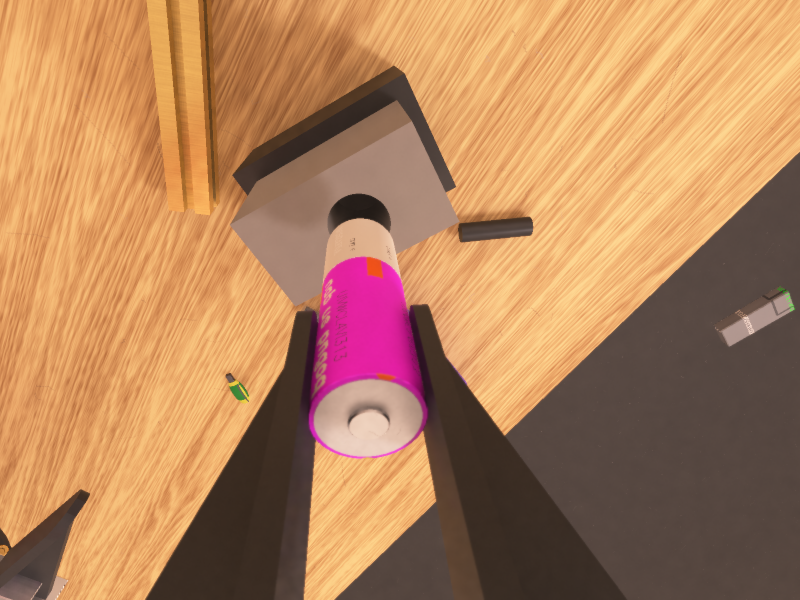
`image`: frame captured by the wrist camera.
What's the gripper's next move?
It's lined up and straight, so slide it straight in.
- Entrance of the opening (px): (359, 224)
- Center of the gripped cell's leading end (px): (360, 249)
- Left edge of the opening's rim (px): (327, 225)
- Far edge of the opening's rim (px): (360, 253)
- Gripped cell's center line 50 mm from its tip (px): (365, 349)
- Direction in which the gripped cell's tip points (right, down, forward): [-0.10, -0.52, 0.85]
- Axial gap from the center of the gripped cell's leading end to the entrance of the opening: 20.7 mm
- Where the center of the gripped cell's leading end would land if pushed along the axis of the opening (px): (359, 224)
